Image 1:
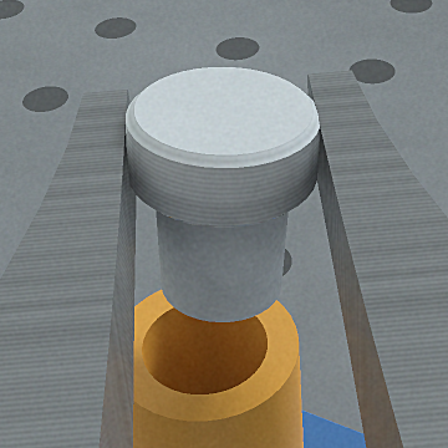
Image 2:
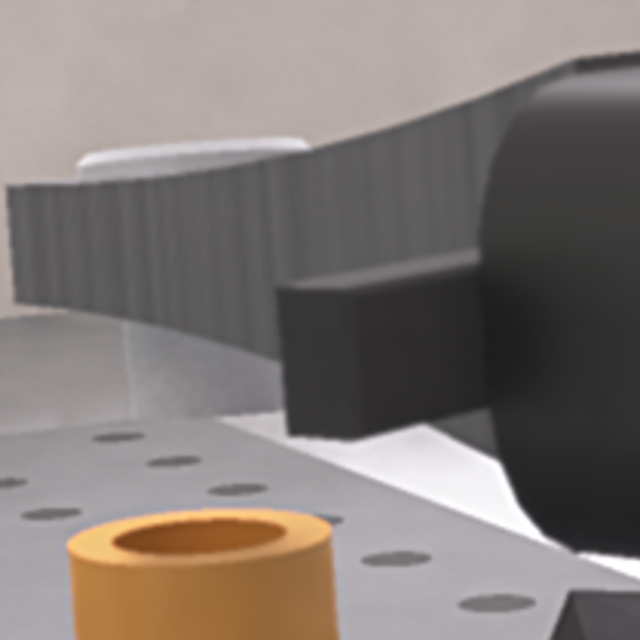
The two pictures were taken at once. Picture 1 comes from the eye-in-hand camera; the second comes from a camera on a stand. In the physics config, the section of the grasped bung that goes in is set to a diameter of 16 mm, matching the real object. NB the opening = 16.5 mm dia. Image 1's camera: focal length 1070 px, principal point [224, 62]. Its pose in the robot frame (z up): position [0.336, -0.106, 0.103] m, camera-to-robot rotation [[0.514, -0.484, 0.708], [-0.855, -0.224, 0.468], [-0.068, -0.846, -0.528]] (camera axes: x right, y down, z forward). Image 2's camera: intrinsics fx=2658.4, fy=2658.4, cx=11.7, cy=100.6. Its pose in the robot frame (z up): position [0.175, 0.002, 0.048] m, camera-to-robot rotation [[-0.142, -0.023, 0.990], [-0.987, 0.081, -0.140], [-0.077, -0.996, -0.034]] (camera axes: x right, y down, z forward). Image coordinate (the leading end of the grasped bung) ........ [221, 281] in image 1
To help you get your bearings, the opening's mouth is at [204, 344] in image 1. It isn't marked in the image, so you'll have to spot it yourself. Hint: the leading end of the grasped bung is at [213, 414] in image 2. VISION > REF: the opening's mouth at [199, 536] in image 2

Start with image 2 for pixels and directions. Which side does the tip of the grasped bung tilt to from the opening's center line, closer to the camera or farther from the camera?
closer

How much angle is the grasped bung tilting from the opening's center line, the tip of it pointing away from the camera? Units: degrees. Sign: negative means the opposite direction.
-7

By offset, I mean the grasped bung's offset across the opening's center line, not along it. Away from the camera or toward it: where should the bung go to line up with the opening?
Toward it

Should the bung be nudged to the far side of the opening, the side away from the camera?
No

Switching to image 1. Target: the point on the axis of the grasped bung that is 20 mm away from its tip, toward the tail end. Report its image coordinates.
[222, 144]

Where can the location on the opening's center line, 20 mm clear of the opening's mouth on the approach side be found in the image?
[191, 227]

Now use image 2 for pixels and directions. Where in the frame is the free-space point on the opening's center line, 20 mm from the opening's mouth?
[183, 322]

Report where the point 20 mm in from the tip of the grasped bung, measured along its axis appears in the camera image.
[197, 201]

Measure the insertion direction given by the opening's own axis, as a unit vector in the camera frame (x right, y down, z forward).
[0.08, 1.00, 0.03]

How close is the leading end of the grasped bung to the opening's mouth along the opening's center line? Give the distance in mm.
11 mm

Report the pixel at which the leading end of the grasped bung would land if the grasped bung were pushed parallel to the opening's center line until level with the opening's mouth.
[222, 530]

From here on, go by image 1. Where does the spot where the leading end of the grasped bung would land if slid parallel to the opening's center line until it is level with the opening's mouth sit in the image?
[227, 343]

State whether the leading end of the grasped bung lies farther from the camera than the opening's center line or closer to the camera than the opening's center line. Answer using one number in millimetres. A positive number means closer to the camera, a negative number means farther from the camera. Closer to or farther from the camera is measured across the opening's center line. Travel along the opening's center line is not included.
0

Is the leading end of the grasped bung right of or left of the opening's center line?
right
